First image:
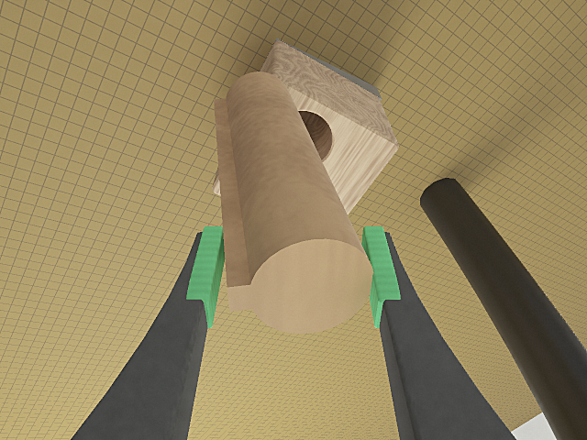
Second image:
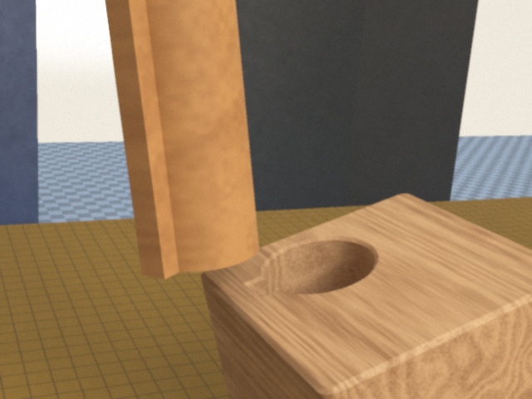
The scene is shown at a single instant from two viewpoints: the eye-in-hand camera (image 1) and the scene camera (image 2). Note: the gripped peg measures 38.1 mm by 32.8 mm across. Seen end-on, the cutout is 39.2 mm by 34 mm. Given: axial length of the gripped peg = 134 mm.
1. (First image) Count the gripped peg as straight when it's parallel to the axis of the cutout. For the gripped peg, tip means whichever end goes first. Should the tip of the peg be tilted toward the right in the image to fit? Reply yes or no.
yes
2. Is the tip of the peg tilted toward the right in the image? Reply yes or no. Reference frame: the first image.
no
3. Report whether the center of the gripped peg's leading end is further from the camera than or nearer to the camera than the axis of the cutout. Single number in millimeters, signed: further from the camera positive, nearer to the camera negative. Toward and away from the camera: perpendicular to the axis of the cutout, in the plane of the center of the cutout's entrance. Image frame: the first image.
-24
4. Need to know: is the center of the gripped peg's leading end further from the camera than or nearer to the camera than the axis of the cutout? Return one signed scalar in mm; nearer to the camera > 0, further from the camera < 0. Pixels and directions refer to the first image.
24
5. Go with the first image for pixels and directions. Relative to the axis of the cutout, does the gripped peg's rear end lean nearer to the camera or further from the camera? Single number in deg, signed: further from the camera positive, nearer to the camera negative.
-1
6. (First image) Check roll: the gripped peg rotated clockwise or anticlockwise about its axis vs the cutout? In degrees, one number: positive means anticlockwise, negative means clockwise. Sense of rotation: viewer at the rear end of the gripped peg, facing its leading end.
29
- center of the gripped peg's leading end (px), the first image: (258, 104)
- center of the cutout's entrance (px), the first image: (301, 140)
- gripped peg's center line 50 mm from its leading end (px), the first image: (271, 148)
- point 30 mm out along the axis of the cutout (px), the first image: (302, 167)
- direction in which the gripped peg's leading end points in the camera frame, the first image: [-0.17, -0.56, 0.81]
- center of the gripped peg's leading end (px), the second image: (203, 252)
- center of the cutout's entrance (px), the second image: (319, 263)
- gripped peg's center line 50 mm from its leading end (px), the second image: (184, 83)
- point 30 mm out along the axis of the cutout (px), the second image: (304, 172)
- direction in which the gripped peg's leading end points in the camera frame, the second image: [0.09, 0.96, 0.25]
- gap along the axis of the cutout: 11 mm
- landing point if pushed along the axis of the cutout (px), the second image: (211, 286)
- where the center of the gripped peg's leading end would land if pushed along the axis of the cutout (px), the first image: (259, 96)
